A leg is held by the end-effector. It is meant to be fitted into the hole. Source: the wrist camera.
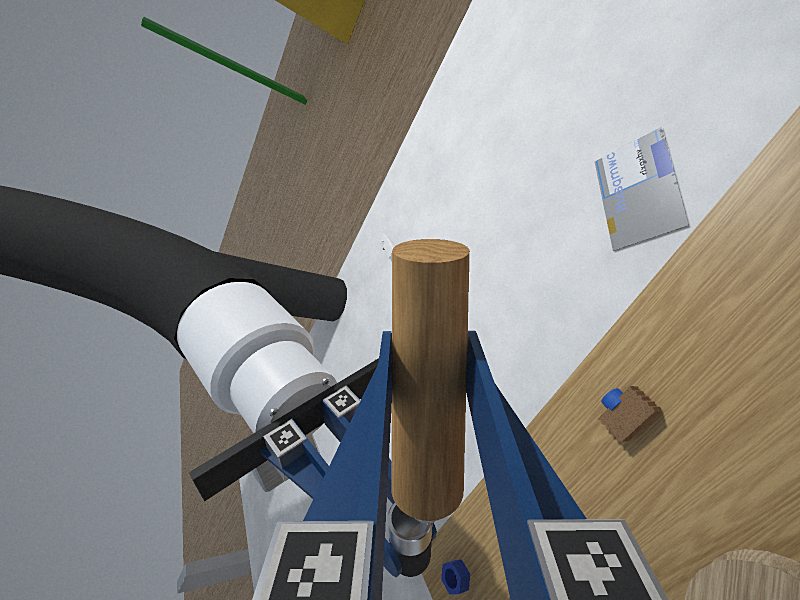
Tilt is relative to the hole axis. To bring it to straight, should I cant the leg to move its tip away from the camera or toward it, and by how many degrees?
Tip away from the camera, 9°
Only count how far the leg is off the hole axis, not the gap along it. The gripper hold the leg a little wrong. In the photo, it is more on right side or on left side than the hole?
Right side
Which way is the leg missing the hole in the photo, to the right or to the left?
It's missing it to the right.
